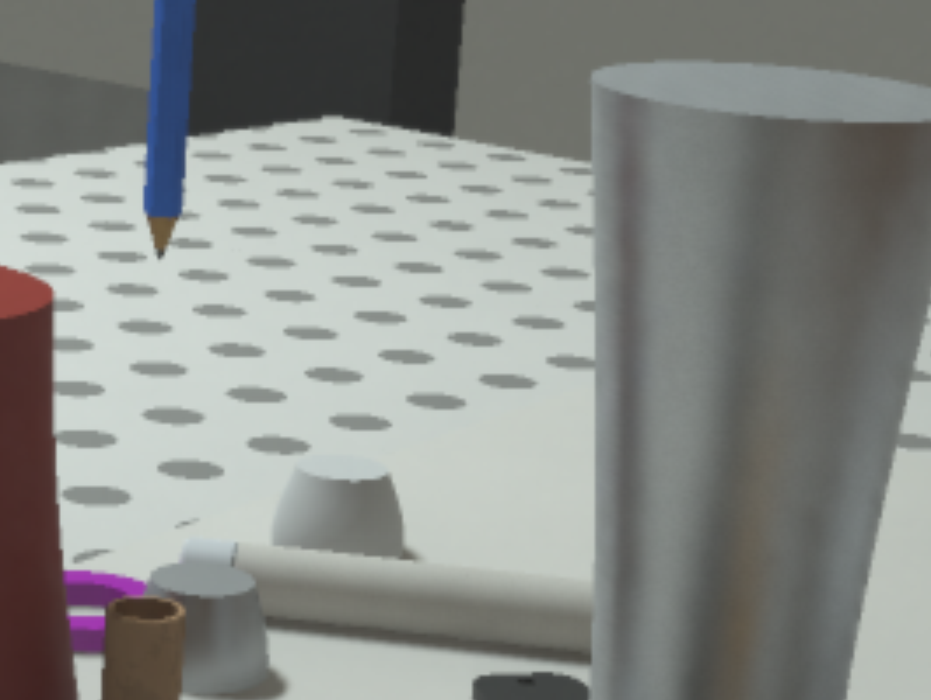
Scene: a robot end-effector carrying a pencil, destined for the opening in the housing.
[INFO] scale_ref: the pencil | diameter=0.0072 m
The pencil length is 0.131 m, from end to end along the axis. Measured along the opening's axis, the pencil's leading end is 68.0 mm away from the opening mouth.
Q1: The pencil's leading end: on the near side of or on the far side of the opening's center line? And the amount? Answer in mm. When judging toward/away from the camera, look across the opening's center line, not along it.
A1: near side, 3 mm
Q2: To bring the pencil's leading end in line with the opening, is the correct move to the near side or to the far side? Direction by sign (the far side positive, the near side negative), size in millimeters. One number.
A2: 3
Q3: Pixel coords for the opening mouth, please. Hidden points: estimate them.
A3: x=146, y=608
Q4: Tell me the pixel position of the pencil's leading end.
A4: x=159, y=259
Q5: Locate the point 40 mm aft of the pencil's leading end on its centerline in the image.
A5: x=172, y=43
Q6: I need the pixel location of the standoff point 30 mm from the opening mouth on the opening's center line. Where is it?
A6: x=155, y=455
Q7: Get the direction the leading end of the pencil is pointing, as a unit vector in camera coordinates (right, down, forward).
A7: [-0.05, 0.96, 0.27]
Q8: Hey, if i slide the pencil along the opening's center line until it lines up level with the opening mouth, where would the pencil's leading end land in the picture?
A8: x=139, y=613
